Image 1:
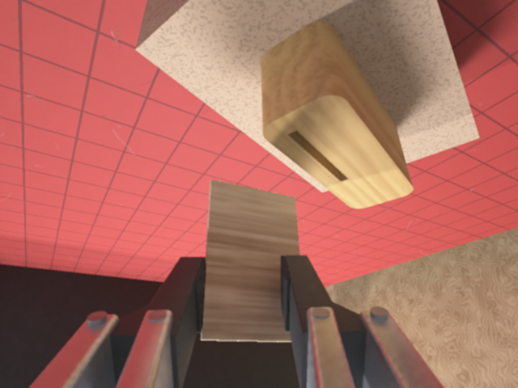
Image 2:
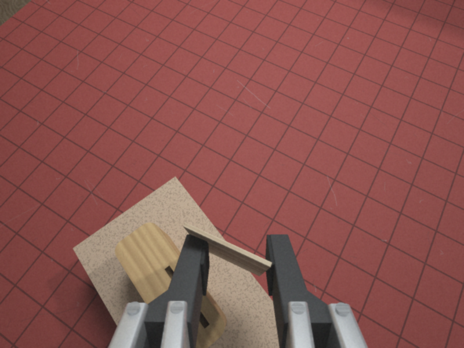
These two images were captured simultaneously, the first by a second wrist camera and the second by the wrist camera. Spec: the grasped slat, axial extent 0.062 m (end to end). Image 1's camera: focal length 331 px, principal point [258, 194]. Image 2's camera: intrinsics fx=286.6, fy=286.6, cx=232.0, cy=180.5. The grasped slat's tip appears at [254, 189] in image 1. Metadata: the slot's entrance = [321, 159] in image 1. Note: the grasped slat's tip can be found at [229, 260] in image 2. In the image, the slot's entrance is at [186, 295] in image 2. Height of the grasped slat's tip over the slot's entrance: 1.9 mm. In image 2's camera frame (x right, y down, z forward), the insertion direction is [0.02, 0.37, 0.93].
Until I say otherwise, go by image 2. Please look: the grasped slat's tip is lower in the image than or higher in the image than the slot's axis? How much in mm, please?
higher, 21 mm
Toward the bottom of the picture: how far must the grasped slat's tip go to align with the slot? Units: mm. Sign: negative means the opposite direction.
21
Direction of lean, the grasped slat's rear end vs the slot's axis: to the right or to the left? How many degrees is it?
0.0°
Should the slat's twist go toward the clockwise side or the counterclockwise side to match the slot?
clockwise
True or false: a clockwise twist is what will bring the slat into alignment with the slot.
True
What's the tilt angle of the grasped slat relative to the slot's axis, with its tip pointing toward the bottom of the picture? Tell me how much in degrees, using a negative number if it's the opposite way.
0.0
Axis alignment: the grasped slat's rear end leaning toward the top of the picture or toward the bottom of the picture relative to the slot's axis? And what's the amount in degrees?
0.0°
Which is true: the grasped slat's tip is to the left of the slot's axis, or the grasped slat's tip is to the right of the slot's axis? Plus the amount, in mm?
right, 27 mm
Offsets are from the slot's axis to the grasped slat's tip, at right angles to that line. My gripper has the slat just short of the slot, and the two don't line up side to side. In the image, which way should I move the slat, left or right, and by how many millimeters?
Left, 27 mm
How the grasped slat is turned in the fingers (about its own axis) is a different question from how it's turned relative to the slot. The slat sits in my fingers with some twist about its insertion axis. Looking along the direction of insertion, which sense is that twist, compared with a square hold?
Clockwise
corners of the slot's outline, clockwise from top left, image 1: [287, 134], [296, 130], [348, 178], [340, 181]
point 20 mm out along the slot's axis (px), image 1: [327, 204]
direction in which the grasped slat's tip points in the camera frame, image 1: [-0.02, -0.88, 0.48]
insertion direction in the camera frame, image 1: [-0.02, -0.88, 0.48]
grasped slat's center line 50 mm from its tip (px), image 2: [227, 248]
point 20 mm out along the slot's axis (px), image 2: [180, 295]
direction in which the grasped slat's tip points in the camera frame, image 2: [0.02, 0.37, 0.93]
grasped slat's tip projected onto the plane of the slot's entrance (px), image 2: [230, 260]
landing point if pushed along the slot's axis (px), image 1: [254, 185]
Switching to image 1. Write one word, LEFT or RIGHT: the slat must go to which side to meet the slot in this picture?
RIGHT
